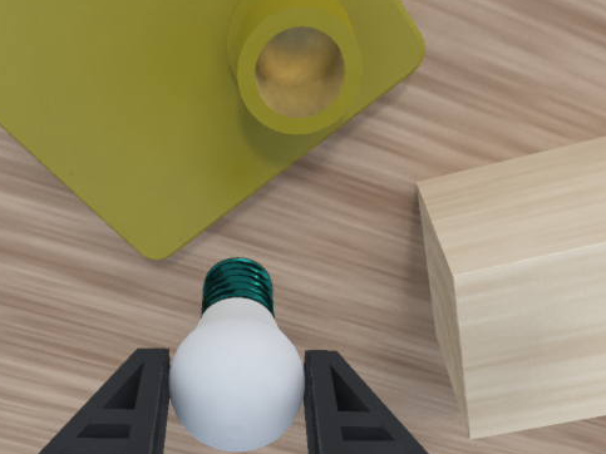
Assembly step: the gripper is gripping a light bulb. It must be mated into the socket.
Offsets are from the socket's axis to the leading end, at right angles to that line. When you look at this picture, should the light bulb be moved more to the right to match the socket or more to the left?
right
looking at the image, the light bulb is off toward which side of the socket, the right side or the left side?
the left side
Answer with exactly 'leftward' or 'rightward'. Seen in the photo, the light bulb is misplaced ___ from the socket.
leftward
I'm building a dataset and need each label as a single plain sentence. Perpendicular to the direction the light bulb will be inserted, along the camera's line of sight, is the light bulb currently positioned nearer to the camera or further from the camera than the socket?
It is positioned further from the camera.
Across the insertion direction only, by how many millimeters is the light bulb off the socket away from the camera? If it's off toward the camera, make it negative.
+39 mm
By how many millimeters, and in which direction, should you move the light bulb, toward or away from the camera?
39 mm toward the camera
